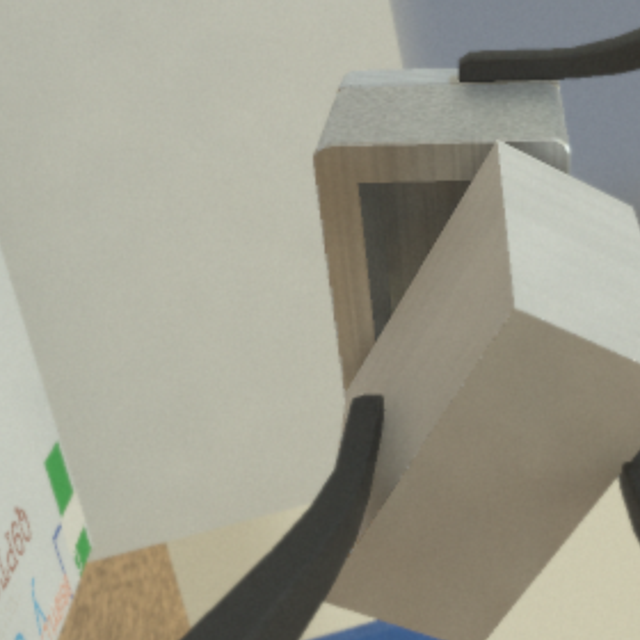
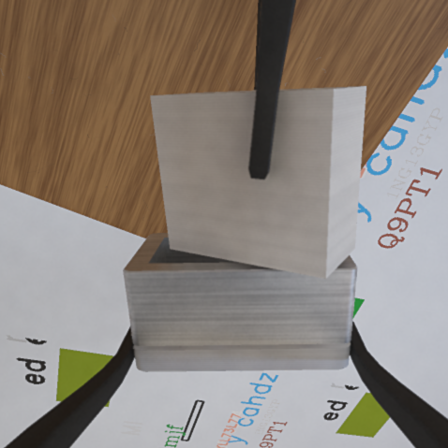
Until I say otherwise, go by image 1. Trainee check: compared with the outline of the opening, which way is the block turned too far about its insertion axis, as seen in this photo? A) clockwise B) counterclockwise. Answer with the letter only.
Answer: A
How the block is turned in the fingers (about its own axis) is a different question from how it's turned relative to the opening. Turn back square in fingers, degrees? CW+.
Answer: -31°
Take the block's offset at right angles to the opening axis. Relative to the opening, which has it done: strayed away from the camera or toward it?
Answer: toward
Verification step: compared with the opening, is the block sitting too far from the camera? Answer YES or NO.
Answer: NO
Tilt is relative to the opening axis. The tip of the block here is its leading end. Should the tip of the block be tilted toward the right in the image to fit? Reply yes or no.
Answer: yes
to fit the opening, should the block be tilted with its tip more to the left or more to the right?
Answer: right
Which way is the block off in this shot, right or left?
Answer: It's off to the right.
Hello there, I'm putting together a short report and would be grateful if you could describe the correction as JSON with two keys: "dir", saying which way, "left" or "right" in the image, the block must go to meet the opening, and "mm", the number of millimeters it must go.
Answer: {"dir": "left", "mm": 4.4}
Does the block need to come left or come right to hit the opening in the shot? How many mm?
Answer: Left, 4.4 mm
